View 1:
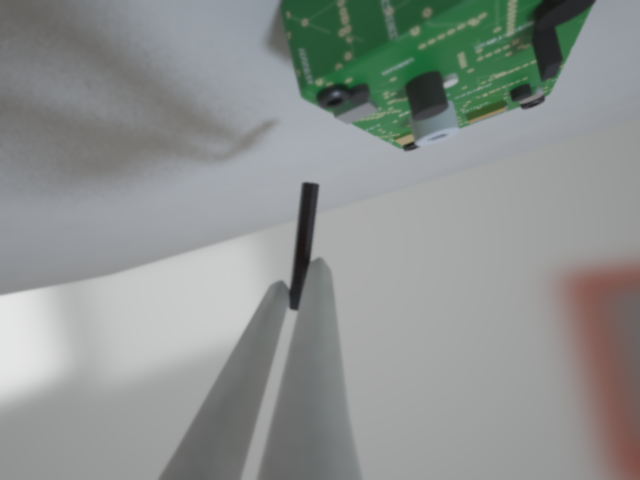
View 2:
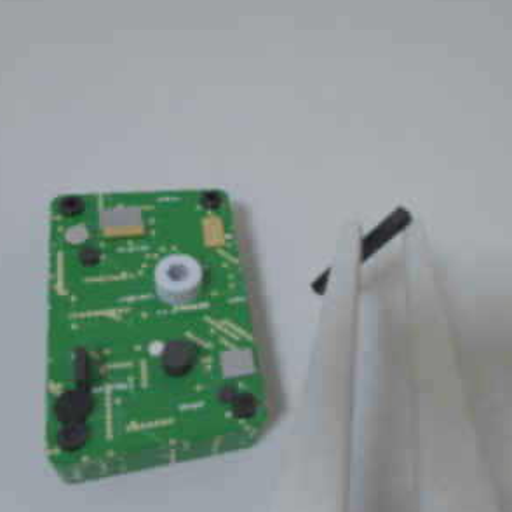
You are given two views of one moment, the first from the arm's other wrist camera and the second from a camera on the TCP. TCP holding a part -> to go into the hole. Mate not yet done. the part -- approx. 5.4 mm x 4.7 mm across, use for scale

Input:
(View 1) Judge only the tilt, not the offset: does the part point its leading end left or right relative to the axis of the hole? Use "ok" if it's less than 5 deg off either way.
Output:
Right

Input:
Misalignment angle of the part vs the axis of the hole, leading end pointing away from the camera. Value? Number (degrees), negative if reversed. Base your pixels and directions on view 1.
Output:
-1.3

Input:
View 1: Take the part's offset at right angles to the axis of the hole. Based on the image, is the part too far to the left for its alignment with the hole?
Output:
Yes

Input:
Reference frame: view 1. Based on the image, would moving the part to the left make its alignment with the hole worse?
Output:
Yes
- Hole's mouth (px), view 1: (437, 138)
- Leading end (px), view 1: (310, 183)
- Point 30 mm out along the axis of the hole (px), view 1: (463, 247)
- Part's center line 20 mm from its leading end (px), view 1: (302, 250)
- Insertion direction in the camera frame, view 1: [-0.24, -0.97, -0.01]
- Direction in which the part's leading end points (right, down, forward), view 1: [0.12, -0.99, -0.10]
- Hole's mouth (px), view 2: (178, 271)
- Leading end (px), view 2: (318, 288)
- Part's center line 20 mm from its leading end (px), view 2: (360, 252)
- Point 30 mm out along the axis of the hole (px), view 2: (177, 197)
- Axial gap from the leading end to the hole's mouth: 1.9 mm
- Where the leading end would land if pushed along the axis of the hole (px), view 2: (316, 291)
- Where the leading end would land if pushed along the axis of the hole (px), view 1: (309, 176)

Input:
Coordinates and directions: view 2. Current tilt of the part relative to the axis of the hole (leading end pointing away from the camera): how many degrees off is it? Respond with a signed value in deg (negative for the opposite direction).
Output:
-1.0

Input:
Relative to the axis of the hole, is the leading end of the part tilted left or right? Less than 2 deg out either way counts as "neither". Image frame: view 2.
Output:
Left

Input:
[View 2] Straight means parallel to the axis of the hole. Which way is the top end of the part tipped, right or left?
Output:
It's tipped right.
